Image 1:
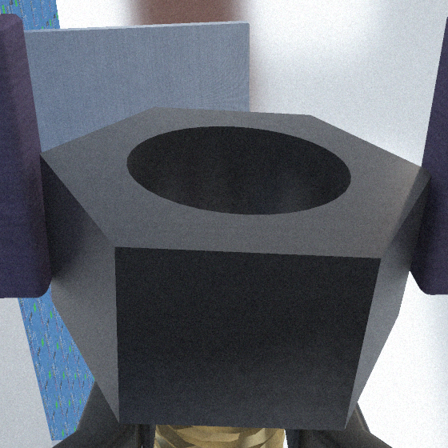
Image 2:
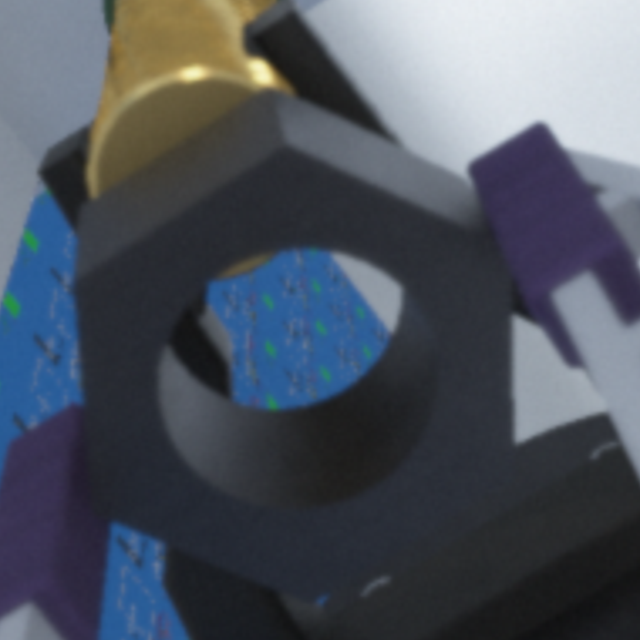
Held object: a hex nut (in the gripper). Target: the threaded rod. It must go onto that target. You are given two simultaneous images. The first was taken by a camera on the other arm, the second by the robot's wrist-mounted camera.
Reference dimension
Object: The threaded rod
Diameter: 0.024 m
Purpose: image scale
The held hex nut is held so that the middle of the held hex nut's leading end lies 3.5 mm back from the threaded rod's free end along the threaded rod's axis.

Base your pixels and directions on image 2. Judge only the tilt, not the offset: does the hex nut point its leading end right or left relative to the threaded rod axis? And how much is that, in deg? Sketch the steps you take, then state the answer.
Leading end at [279, 294]
20 mm back along its center line: [299, 380]
If it were straight, that would be at [292, 384]
The difference has a component of 6.8 px right
At about 11.24 px/mm, that's 6.8 / 11.24 = 0.6 mm
Its tail end leans asin(0.6 / 20) = 2° that way, so its leading end points left
So: 2° left
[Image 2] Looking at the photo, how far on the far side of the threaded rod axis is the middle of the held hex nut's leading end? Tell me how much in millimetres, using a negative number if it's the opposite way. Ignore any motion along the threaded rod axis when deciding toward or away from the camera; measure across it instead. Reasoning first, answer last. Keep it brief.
Image 2: leading end at [279, 294], threaded rod at [202, 179]
Image 1: leading end at [227, 310], threaded rod at [222, 274]
Let g be the gap along the axis, d the offset away from image 2's camera, and s the offset to the right in image 2
s ≈ 6.6 mm
In image 2 it looks 11.9 mm out along the axis: 0.33 g + 0.94 d - 0.06 s = 11.9
In image 1 it looks -4.6 mm out along the axis: 0.83 g - 0.5 d - 0.24 s = -4.6
Solving: g = 3.5 mm, d = 11.9 mm
So: 11.9
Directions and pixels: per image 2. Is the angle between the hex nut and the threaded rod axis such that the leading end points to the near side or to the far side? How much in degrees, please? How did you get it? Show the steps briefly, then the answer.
If it were straight, the hex nut would be seen about 24° from end-on
It's seen about 23° from end-on
Its tail end leans 24 - 23 = 1° to the near side, so its leading end points to the far side
So: 1° to the far side
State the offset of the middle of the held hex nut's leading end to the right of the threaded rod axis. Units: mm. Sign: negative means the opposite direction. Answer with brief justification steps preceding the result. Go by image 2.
Leading end at [279, 294], threaded rod at [202, 179]
Gap along the axis ≈ 3.5 mm
Pushed straight on, it lands at [277, 281]
Its miss has a component of 64.6 px right
Scale that way ≈ 9.78 px/mm
Offset = 64.6 / 9.78 = 6.6 mm
So: 6.6
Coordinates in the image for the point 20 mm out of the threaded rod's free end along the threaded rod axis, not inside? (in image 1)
[225, 151]
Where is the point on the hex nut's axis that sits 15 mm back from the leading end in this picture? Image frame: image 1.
[235, 206]
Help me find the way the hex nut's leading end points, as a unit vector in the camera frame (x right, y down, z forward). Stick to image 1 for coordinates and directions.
[-0.06, 0.89, 0.45]
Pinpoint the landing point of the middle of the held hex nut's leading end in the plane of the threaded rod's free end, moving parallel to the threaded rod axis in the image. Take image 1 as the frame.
[226, 332]
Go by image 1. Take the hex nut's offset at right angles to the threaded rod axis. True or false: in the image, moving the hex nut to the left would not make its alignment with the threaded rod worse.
True
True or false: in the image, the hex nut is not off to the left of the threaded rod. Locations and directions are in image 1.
True
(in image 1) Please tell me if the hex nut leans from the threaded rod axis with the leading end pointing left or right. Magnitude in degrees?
2° left
